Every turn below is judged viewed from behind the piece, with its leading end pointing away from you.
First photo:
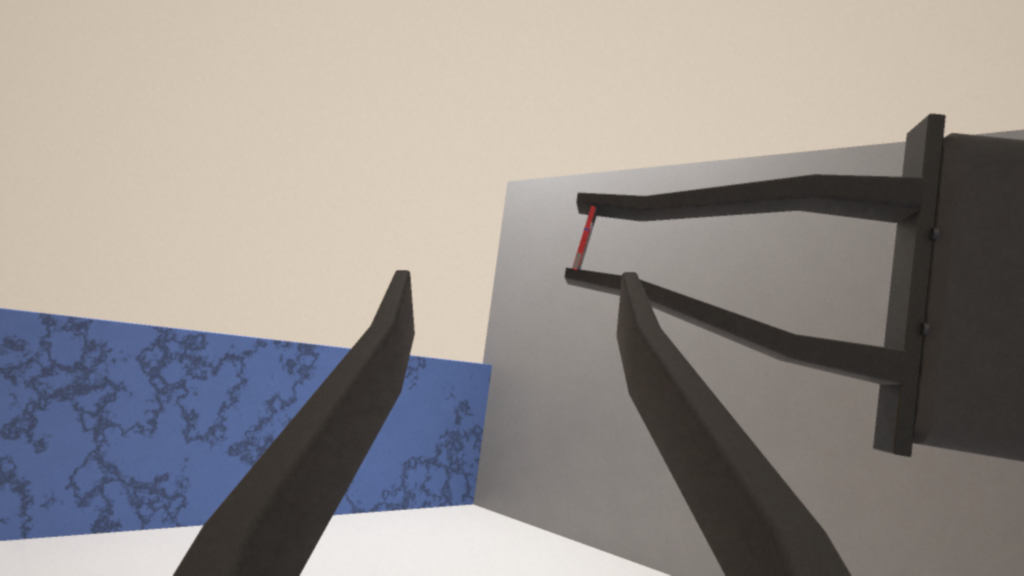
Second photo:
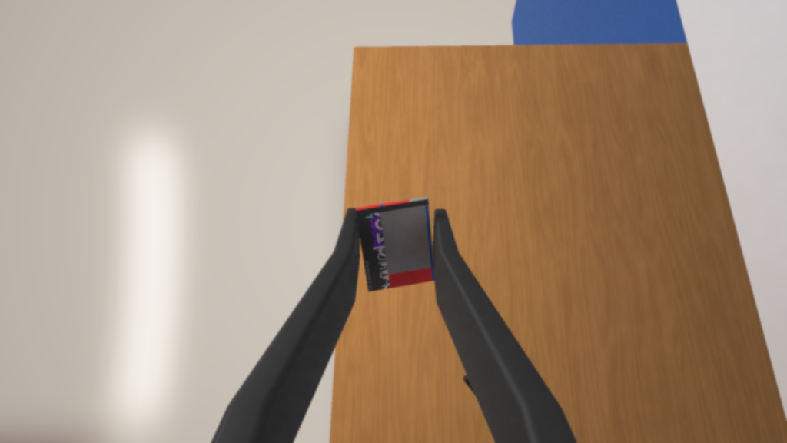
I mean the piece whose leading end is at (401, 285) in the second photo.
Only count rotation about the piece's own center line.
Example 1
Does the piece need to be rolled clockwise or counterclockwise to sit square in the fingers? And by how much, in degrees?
clockwise, 8 deg

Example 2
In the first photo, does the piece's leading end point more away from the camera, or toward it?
toward

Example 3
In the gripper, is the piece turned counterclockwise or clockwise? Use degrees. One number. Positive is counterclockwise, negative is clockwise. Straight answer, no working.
8
